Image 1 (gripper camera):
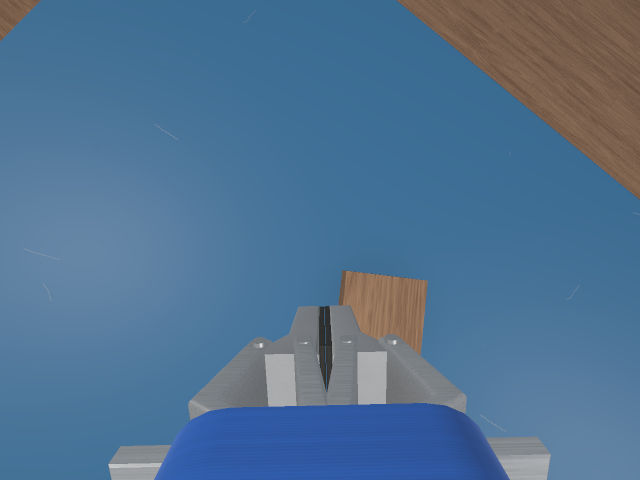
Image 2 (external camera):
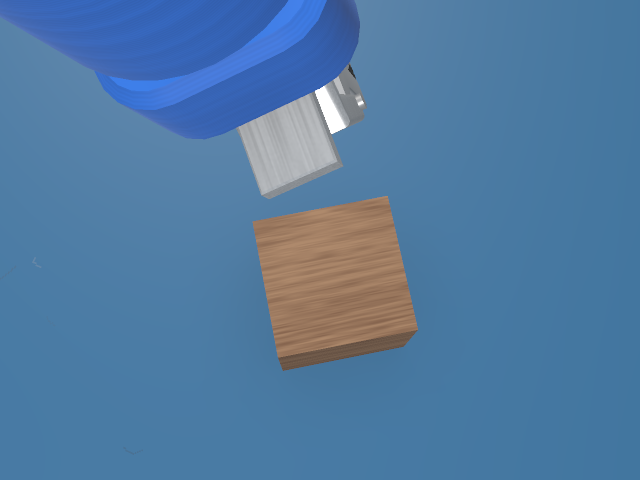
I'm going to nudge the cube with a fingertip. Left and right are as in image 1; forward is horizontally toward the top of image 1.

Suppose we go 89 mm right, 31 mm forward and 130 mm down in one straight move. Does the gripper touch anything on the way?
Yes.
